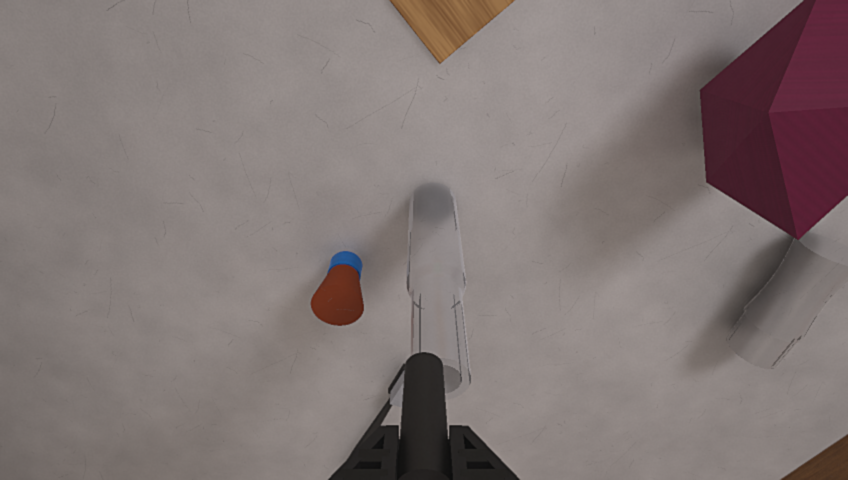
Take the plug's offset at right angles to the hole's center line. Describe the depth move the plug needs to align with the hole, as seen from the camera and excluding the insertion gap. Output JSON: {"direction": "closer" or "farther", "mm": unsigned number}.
{"direction": "farther", "mm": 6.2}
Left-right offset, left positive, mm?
4.6 mm
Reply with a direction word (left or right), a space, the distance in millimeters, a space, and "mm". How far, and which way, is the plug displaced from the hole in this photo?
left 4.6 mm
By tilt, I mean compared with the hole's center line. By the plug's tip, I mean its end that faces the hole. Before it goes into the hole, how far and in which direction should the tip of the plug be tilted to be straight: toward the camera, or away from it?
3° toward the camera
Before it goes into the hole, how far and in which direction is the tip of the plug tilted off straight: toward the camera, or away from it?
3° away from the camera
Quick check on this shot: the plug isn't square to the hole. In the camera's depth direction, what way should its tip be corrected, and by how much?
Toward the camera, 3°
